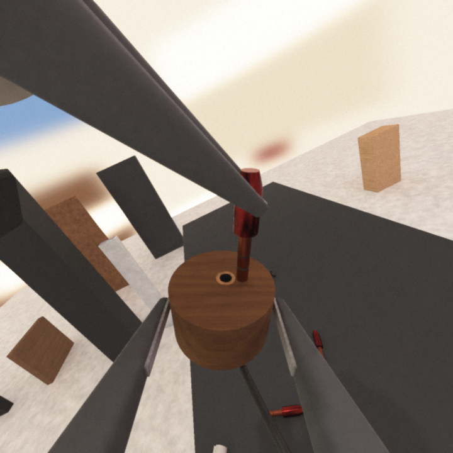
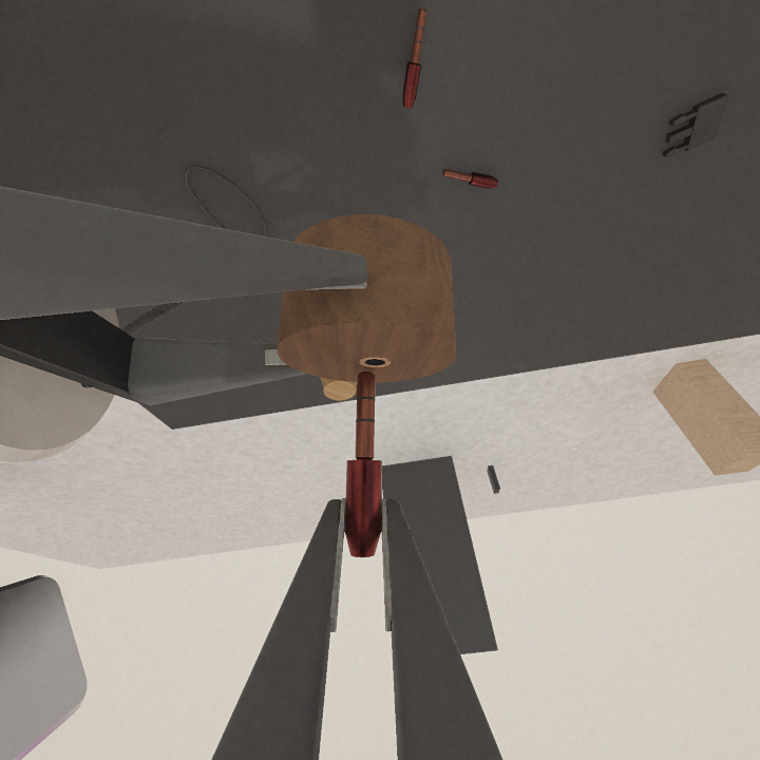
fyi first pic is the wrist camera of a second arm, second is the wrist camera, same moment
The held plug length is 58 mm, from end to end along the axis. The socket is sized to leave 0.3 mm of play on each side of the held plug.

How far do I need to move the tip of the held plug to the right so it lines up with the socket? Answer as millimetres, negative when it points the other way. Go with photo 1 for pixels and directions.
-8.8
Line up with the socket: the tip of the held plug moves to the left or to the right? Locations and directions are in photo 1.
left
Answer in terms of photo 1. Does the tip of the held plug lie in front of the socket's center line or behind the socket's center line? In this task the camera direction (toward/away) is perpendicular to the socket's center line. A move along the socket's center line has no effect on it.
in front
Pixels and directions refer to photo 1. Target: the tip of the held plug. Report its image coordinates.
[241, 279]
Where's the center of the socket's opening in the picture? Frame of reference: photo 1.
[225, 277]
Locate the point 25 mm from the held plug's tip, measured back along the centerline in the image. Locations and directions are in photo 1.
[244, 240]
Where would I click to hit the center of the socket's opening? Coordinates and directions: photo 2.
[375, 362]
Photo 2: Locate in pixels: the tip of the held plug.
[366, 373]
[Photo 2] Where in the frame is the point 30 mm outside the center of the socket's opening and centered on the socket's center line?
[373, 455]
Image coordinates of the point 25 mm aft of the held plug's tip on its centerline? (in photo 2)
[364, 445]
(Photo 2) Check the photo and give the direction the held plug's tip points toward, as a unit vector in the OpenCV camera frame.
[0.01, -0.96, 0.27]
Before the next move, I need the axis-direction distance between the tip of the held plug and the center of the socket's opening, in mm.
1.3
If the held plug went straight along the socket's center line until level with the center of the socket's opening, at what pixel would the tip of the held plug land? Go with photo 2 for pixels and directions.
[366, 369]
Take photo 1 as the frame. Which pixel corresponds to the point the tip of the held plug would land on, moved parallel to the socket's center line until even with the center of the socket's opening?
[241, 281]
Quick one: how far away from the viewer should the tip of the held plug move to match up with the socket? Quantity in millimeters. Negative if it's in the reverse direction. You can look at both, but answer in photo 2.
-8.5
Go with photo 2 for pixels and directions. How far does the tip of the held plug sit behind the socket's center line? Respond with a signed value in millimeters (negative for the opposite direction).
8.5
